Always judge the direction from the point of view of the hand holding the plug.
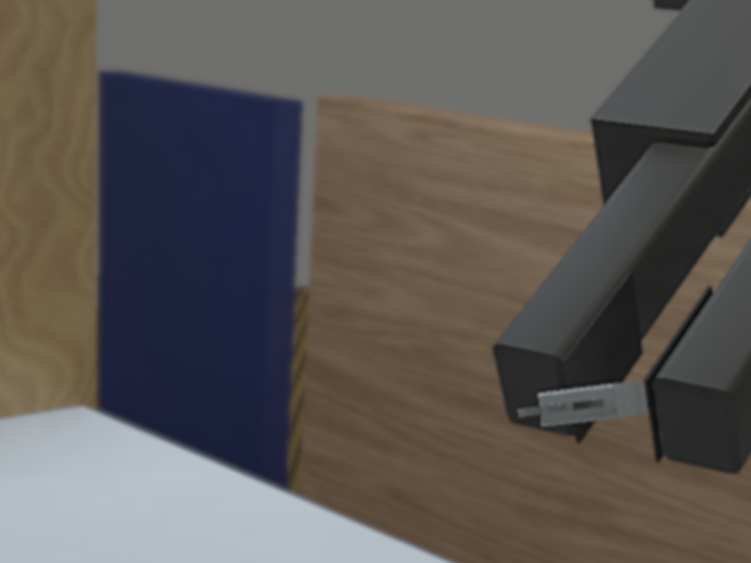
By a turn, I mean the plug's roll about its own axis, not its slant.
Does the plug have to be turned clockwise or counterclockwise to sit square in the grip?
Counterclockwise
